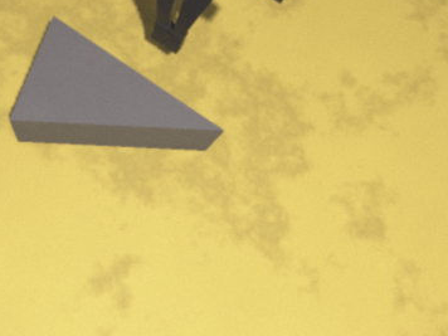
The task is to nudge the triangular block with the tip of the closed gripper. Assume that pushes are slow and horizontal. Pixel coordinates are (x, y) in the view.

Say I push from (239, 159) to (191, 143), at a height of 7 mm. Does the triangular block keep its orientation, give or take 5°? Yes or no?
Yes
